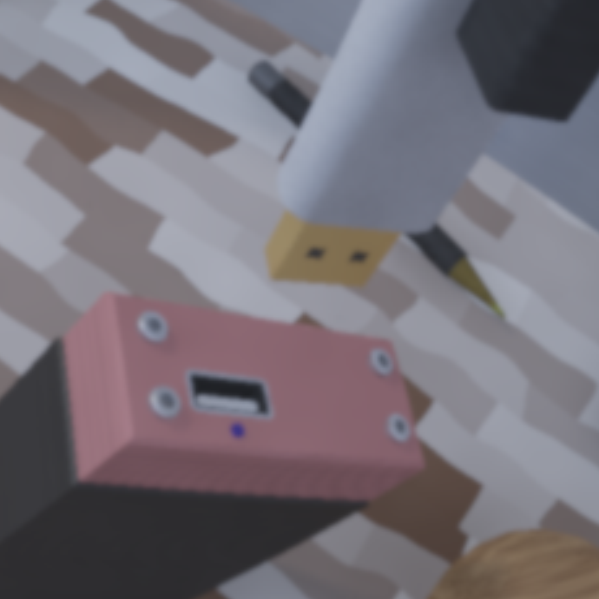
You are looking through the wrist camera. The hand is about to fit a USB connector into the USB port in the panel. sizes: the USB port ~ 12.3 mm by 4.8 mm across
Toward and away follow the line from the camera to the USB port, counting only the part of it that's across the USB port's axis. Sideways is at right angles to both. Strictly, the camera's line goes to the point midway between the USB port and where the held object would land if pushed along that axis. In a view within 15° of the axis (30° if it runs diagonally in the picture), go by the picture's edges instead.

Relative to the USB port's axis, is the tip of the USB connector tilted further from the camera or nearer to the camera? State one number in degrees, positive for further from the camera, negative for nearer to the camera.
11
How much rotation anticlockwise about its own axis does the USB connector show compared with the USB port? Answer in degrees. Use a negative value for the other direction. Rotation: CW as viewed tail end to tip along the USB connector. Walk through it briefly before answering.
Across its tip, its midline runs from x=265, y=264 to x=359, y=272
Matched to the USB port, that would run from x=266, y=267 to x=359, y=269
So it's rolled about 4° clockwise
Answer: -4
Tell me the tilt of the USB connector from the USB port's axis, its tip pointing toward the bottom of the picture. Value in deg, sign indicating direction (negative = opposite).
10
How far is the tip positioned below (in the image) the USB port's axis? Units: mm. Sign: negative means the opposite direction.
-5.1
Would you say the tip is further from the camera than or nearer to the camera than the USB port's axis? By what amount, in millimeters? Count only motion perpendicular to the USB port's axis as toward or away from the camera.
Nearer, 2.2 mm
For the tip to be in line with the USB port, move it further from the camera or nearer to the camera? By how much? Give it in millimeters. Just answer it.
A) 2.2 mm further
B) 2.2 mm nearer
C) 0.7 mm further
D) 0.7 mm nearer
A
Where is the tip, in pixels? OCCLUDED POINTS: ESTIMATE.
x=313, y=268
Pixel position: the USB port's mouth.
x=230, y=394
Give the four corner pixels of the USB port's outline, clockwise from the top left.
x=188, y=373, x=263, y=383, x=269, y=415, x=194, y=406
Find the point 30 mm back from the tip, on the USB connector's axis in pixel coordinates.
x=429, y=77
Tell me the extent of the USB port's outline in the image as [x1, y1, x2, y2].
[188, 373, 269, 415]
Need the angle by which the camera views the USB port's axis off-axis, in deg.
45 deg
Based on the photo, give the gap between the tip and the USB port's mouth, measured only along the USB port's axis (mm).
25.0 mm
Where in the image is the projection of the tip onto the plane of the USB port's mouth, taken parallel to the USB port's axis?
x=197, y=371
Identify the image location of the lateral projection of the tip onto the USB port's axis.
x=350, y=295
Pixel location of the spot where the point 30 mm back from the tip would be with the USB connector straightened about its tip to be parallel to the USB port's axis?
x=491, y=97
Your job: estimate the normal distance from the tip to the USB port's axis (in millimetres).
5.5 mm
